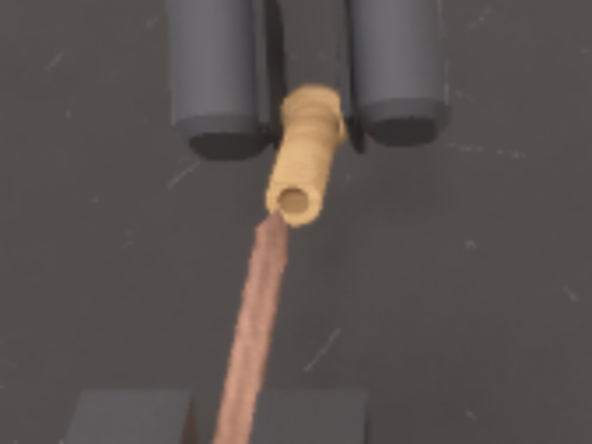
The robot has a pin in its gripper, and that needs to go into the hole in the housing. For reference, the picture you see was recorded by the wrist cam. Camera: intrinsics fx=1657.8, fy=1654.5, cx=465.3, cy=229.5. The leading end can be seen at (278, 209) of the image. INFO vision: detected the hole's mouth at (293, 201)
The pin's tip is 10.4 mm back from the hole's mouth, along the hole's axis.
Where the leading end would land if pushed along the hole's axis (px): (289, 167)
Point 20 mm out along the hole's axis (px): (270, 286)
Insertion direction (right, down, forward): [0.04, -0.50, 0.86]
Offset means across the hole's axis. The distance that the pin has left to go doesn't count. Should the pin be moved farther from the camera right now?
Yes
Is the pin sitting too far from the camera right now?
No
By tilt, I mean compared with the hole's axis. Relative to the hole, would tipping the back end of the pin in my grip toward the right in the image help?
No
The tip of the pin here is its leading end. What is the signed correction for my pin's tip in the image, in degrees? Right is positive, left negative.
3°
